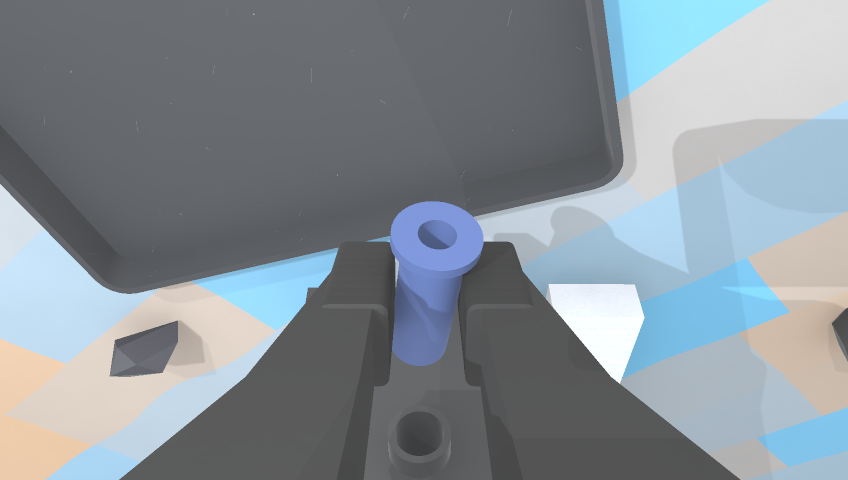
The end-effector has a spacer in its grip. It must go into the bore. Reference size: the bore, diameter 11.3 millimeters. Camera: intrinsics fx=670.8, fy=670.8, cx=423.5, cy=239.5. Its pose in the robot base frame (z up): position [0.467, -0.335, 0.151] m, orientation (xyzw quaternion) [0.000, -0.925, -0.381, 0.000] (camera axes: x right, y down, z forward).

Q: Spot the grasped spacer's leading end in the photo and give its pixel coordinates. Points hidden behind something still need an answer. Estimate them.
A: (418, 341)

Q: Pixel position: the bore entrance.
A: (419, 433)

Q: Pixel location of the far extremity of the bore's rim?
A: (419, 411)

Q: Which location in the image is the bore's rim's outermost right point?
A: (444, 432)

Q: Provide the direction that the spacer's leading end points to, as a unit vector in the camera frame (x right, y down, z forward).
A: [-0.10, 0.66, 0.74]

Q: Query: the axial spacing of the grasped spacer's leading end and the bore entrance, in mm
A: 34.9 mm

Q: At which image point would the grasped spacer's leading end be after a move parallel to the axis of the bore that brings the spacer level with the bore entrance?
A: (419, 432)

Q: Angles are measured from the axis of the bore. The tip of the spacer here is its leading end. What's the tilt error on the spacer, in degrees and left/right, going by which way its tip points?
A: 6° left

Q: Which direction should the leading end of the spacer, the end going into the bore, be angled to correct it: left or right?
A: right

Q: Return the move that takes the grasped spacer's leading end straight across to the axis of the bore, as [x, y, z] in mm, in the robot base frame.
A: [0.0, 0.0, 0.1]

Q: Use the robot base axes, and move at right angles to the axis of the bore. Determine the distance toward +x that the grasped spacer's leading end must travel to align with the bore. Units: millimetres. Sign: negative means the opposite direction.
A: 0.0

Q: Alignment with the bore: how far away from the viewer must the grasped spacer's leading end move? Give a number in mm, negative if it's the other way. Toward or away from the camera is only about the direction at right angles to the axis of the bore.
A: -0.1

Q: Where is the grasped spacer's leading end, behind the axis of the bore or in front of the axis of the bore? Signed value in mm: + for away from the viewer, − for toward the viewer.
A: 0.1

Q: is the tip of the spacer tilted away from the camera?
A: yes

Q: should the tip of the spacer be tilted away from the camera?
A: no
